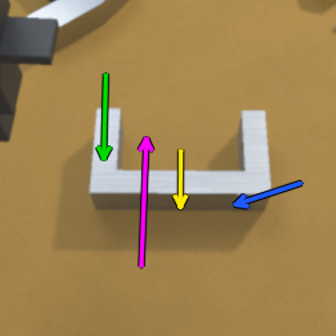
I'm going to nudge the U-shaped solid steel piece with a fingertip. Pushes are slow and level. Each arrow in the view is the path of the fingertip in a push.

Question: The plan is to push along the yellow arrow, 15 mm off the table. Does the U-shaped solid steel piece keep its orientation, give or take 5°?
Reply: Yes.
